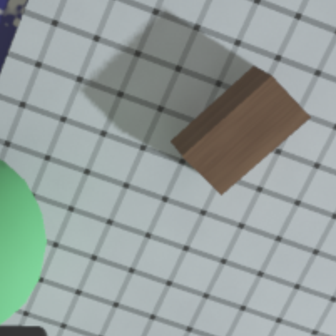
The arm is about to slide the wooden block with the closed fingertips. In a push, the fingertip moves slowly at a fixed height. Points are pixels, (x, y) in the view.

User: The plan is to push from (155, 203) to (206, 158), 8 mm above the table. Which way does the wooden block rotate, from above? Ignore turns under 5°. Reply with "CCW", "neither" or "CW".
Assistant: neither
